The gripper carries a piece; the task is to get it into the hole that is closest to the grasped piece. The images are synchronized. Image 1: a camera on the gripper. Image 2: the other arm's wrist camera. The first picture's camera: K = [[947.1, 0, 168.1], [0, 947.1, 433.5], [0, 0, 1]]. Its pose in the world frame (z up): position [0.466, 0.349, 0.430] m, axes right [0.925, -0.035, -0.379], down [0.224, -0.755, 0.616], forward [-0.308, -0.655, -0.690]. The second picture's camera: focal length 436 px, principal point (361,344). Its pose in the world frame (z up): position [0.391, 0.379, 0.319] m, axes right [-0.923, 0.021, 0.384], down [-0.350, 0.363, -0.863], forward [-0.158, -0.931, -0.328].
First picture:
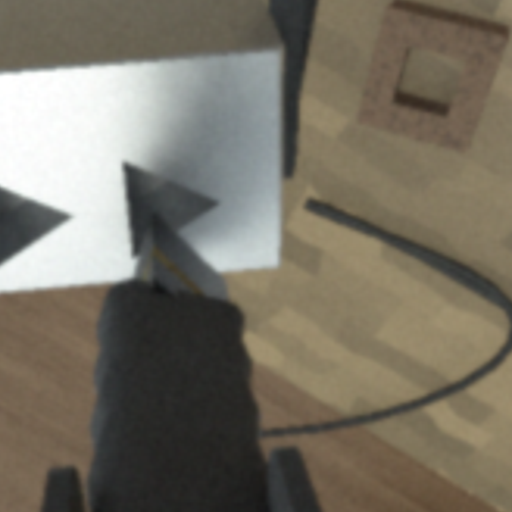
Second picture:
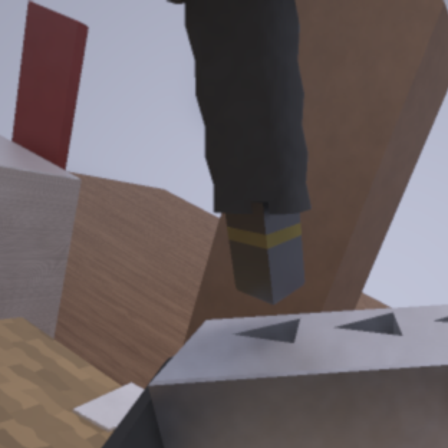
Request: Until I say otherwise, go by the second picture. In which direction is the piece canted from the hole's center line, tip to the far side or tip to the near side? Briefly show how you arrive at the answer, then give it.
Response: If it were straight, the piece would be seen about 76° from end-on
It's seen about 74° from end-on
Its rear end leans 76 - 74 = 2° to the near side, so its tip points to the far side
So: Far side
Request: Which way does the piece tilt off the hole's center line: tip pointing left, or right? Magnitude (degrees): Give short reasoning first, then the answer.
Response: Tip at (271,293)
50 mm back along its center line: (251,102)
If it were straight, that would be at (247,103)
The difference has a component of 4.3 px right
At about 4.02 px/mm, that's 4.3 / 4.02 = 1.1 mm
Its rear end leans asin(1.1 / 50) = 1° that way, so its tip points left
So: 1° left
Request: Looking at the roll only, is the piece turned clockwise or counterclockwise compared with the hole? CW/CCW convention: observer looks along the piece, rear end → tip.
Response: Clockwise
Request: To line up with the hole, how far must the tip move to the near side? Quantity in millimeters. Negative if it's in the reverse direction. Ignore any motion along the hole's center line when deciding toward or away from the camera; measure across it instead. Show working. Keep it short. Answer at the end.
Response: The second picture: tip at (271,293), hole at (275,331)
The first picture: tip at (167,263), hole at (158,208)
Let g be the gap along the axis, d the offset away from the second picture's camera, and s the offset to the right in the second picture
s ≈ 0.4 mm
In the second picture it looks 11.5 mm out along the axis: 0.95 g + 0.32 d = 11.5
In the first picture it looks 10.7 mm out along the axis: 0.46 g + 0.88 d + 0.13 s = 10.7
Solving: g = 9.7 mm, d = 7.0 mm
So: +7.0
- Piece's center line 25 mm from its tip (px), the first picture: (170,330)
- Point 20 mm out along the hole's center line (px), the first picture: (163,259)
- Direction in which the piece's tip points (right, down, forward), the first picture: [-0.02, -0.62, 0.78]
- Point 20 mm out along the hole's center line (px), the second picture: (266,263)
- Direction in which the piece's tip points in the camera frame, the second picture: [0.02, 0.91, 0.40]
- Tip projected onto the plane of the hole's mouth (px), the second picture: (275,324)
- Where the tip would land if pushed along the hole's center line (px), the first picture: (164,238)
